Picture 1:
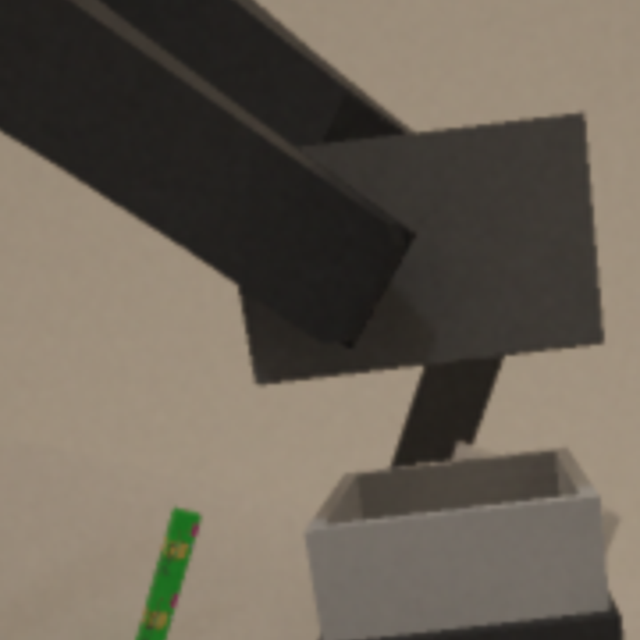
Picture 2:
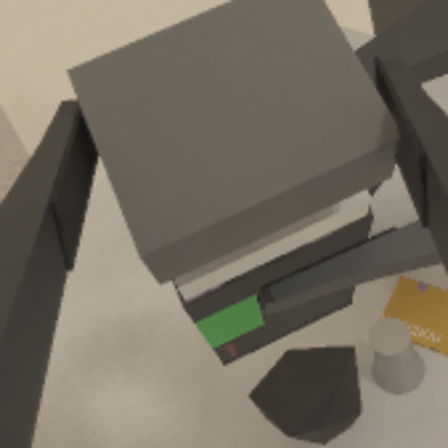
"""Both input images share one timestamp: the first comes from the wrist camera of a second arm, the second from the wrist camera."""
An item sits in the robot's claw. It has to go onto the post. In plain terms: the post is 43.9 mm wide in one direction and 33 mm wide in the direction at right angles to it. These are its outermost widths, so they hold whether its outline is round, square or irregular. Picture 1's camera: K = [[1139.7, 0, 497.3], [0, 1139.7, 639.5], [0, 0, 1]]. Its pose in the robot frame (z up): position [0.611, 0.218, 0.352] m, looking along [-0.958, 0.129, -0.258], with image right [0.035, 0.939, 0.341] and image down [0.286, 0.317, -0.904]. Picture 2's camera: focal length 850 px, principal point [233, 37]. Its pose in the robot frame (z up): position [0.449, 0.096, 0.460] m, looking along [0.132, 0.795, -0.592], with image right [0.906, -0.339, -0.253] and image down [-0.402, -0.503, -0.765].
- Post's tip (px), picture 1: [454, 483]
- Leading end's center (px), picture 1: [435, 354]
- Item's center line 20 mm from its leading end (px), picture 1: [414, 183]
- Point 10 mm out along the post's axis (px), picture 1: [444, 404]
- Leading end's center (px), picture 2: [237, 146]
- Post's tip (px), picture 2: [242, 172]
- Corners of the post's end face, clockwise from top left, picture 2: [120, 148], [301, 68], [371, 197], [177, 288]
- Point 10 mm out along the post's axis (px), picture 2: [239, 156]
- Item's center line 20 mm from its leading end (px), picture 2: [230, 107]
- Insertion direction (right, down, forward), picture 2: [0.07, 0.46, 0.89]
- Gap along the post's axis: 16 mm
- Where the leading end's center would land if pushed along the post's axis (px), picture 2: [243, 173]
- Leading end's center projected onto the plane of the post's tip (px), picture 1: [452, 483]
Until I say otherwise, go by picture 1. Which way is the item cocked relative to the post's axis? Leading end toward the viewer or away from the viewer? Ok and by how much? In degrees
0 deg
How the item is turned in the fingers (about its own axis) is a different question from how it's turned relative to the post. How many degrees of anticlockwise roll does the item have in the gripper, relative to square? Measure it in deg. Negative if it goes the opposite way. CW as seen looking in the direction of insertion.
18
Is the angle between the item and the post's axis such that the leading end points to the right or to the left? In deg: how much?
0 deg
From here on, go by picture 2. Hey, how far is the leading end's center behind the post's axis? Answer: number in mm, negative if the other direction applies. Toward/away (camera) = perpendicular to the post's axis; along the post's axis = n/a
0
